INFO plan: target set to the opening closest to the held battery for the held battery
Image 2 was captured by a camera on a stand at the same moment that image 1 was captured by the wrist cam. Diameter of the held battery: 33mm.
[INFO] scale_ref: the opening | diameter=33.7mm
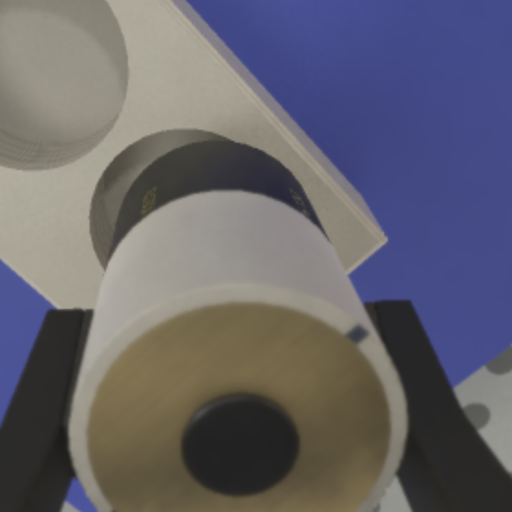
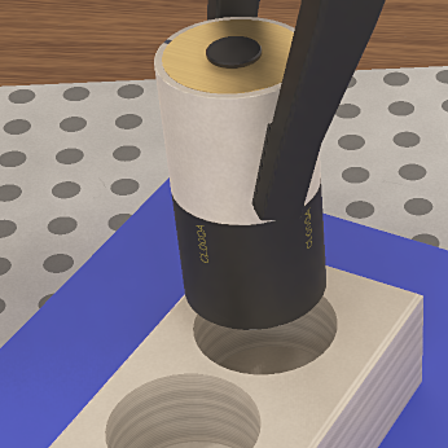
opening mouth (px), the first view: (186, 226)
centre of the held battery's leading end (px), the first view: (216, 240)
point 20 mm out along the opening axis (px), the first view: (183, 268)
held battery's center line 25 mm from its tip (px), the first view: (223, 299)
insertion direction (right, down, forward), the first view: [-0.02, -0.45, 0.89]
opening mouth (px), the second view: (265, 325)
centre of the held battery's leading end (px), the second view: (255, 285)
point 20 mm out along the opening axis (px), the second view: (260, 258)
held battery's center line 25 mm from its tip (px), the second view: (247, 197)
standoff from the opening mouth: 8.3 mm
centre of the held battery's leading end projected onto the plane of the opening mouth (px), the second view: (257, 312)
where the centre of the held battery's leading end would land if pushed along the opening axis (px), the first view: (215, 224)

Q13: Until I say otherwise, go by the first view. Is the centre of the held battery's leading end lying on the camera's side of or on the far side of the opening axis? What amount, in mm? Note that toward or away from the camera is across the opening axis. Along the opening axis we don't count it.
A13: 0.5 mm to the camera's side

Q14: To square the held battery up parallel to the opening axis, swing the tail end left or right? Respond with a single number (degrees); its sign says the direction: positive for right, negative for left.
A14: -2

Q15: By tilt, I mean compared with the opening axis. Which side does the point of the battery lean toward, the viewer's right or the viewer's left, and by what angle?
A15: The viewer's left, 2°

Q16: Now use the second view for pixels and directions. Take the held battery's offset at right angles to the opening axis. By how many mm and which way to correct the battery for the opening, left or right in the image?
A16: 1.6 mm right
